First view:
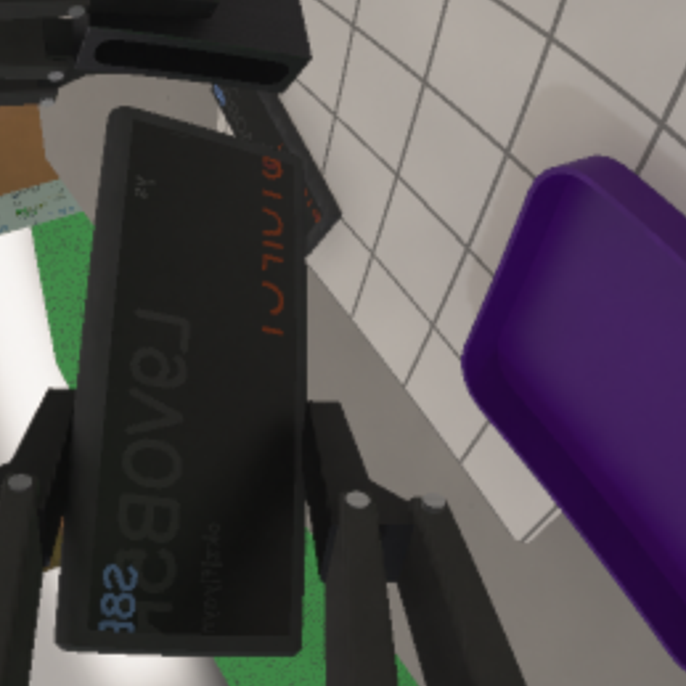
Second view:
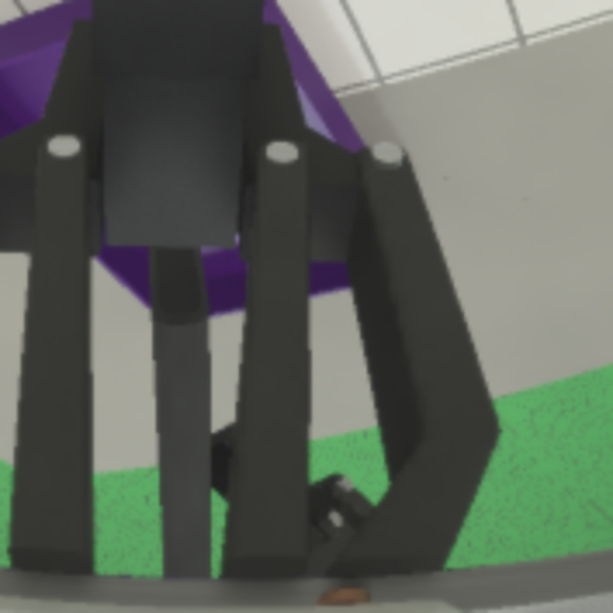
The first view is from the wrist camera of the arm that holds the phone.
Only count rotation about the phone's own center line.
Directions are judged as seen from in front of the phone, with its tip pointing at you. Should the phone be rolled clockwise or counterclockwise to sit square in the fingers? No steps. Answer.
Clockwise

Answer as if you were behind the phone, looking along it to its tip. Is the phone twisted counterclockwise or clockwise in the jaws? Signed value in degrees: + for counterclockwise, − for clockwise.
-22

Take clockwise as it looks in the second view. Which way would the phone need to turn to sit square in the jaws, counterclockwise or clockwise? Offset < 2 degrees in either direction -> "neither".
Clockwise

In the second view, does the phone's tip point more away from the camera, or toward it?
Toward

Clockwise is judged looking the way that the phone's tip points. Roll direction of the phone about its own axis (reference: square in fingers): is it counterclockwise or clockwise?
Clockwise
